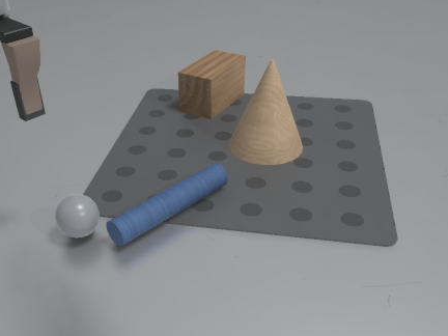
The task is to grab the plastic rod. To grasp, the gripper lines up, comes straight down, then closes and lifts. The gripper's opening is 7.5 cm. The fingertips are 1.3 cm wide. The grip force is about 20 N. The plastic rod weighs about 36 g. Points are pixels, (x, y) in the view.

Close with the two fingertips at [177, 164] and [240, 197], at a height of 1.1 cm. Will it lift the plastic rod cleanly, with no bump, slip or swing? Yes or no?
Yes
